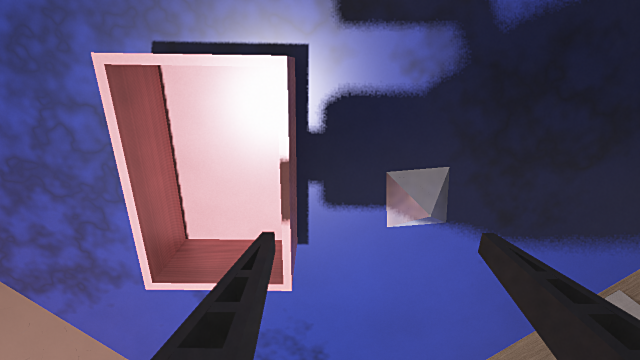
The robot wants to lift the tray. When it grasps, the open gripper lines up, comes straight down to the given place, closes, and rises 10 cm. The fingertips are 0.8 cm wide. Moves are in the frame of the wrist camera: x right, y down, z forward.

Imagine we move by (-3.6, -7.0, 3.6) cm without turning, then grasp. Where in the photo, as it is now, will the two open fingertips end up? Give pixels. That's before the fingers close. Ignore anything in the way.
(213, 84) and (369, 85)

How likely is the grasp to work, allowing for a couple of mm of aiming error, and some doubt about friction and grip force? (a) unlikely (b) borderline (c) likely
c

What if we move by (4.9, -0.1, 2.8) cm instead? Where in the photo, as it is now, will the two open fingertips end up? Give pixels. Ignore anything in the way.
(389, 227) and (554, 228)

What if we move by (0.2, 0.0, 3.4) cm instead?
(289, 227) and (447, 228)
